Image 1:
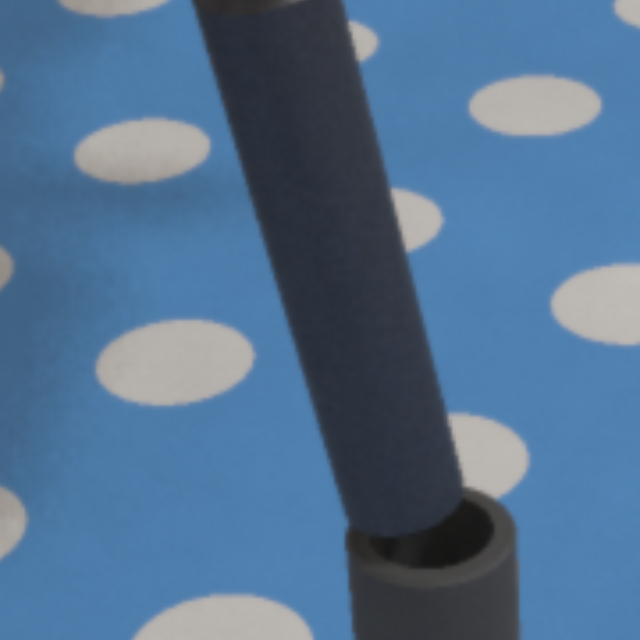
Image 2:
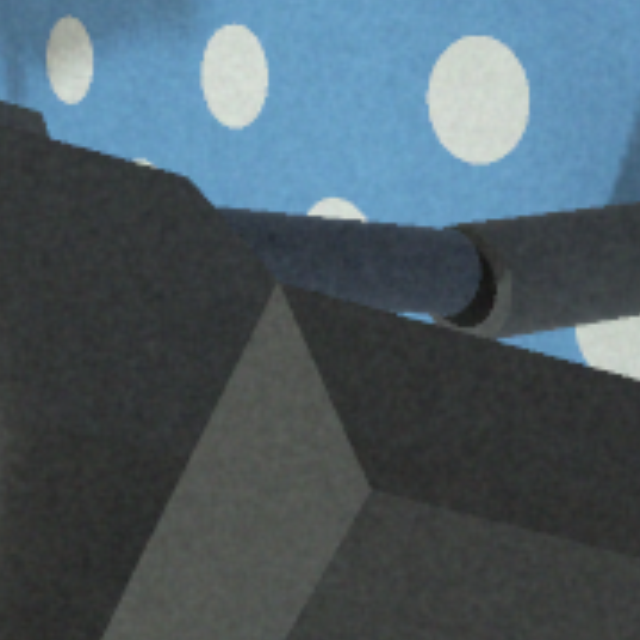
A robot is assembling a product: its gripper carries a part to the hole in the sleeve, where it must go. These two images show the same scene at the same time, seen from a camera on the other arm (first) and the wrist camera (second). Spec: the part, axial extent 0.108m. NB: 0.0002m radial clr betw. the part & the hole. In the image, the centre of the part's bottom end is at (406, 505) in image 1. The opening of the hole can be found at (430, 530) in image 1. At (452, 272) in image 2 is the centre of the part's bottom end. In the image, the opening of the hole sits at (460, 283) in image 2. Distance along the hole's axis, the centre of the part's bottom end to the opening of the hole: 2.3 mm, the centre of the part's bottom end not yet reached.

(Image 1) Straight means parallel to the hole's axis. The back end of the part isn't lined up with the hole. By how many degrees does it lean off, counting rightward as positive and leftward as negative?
-9.1°

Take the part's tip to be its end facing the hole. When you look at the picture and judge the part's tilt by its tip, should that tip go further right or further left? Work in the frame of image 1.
The tip should go further left.

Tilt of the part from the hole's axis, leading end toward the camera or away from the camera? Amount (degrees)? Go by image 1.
Away, 2.3°

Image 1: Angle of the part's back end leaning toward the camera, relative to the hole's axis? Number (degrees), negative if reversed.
2.3

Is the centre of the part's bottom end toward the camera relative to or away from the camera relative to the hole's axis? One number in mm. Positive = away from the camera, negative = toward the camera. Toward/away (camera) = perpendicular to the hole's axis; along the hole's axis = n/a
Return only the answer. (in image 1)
0.6

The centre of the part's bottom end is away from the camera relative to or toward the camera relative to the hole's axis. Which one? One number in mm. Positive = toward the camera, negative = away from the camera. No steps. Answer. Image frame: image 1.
-0.6
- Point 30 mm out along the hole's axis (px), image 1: (412, 210)
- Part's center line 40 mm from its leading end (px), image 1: (289, 77)
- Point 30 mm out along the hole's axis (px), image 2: (260, 313)
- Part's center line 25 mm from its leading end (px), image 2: (285, 259)
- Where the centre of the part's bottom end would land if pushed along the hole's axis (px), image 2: (467, 270)
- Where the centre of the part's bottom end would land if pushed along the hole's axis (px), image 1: (407, 527)
